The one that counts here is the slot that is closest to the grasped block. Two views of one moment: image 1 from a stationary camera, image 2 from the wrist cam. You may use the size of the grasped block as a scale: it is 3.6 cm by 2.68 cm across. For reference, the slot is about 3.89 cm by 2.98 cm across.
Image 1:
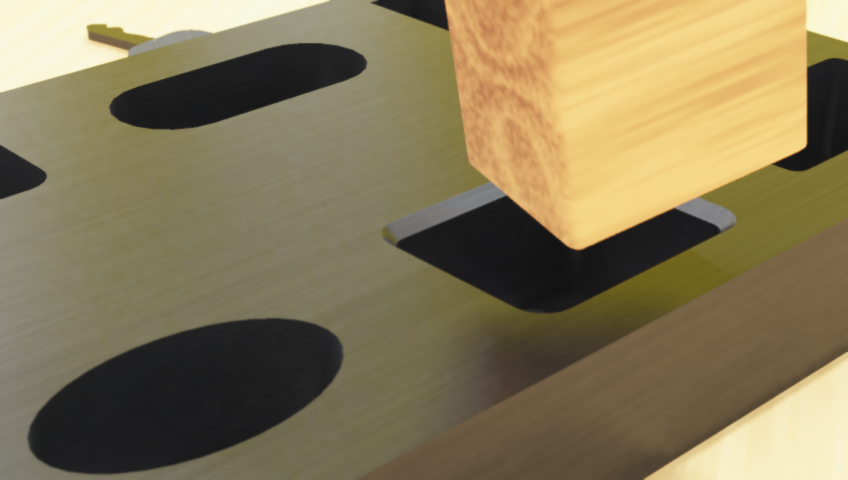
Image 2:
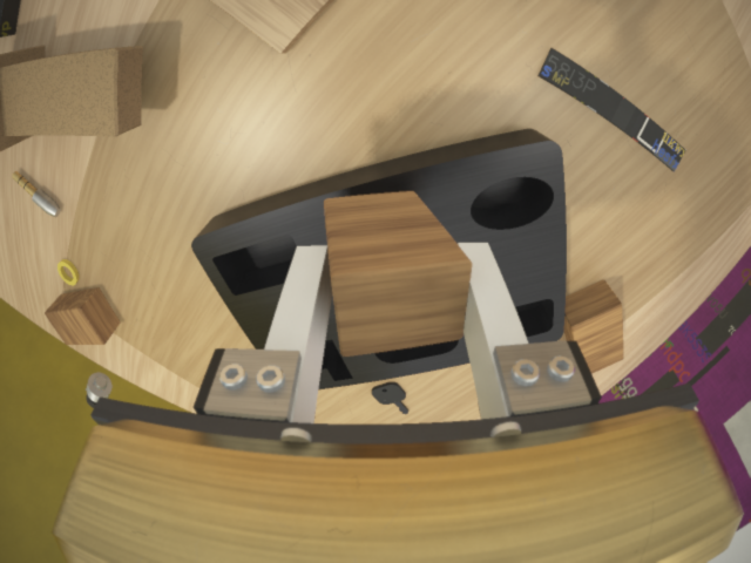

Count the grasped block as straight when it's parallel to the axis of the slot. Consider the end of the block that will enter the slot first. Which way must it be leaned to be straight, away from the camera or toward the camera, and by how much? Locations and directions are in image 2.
Toward the camera, 4°

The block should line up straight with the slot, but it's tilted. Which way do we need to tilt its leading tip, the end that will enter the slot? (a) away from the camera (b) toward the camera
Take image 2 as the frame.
b

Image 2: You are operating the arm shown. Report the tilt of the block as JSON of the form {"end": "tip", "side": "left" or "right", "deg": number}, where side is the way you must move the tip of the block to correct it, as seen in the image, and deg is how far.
{"end": "tip", "side": "right", "deg": 11}

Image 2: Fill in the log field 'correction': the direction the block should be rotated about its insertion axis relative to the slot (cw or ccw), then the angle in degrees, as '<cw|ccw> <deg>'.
ccw 15

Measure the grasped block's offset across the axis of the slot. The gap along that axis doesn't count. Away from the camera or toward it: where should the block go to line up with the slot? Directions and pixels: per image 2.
Away from it

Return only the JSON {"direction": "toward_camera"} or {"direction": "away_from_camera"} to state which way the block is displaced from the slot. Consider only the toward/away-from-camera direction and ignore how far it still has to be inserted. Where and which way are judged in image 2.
{"direction": "toward_camera"}

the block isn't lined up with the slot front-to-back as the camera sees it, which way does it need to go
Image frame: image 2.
back, away from the camera

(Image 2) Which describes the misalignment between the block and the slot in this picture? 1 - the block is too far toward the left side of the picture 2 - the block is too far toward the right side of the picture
1
